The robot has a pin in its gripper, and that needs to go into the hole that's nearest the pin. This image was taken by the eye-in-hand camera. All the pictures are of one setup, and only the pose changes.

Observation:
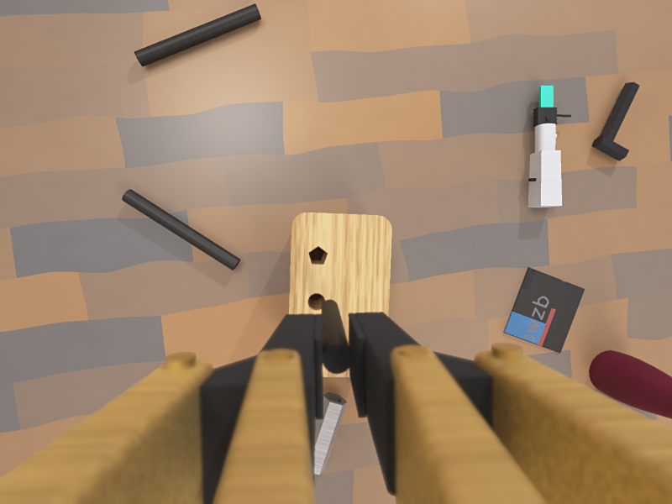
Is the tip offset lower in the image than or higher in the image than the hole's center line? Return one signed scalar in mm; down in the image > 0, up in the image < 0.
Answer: 1.6

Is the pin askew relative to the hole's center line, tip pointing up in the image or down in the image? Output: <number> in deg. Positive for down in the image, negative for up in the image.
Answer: 0

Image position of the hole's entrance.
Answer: [316, 302]

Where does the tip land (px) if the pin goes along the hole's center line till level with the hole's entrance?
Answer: [328, 305]

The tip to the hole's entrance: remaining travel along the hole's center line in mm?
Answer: Hard to tell when looking along the axis: roughly 0 to 15 mm. A look from the side would settle it.

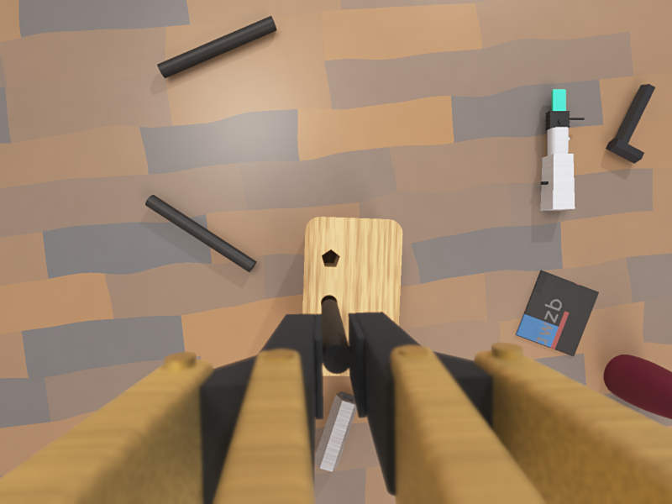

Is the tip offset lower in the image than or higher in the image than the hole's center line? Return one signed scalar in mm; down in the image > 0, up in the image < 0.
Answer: 0.0

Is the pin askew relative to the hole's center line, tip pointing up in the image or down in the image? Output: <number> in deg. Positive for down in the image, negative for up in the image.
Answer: 0

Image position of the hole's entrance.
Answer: [329, 303]

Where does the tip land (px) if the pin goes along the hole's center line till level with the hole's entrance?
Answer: [329, 303]

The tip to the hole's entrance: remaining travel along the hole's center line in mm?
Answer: Hard to tell when looking along the axis: roughly 2 to 20 mm. A look from the side would settle it.

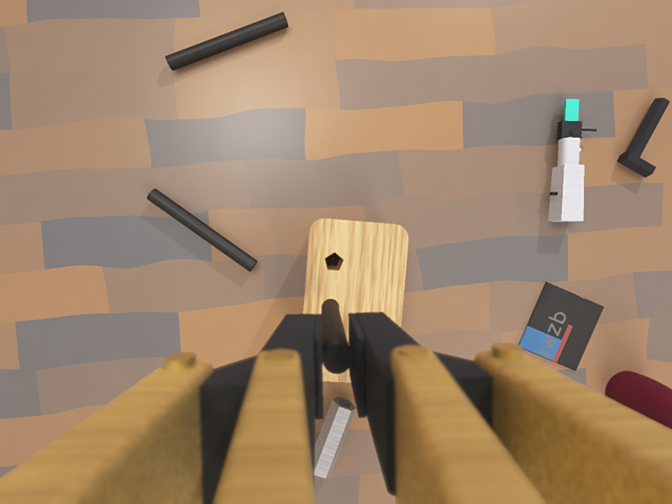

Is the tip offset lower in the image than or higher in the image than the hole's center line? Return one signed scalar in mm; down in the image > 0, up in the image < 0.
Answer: -1.2

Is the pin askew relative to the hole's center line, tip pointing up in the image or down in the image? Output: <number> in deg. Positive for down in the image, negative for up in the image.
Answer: 0

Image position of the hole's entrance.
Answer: [330, 307]

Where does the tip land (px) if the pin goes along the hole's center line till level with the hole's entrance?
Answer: [329, 304]

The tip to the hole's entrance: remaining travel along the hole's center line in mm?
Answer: Hard to tell when looking along the axis: roughly 0 to 16 mm. A look from the side would settle it.
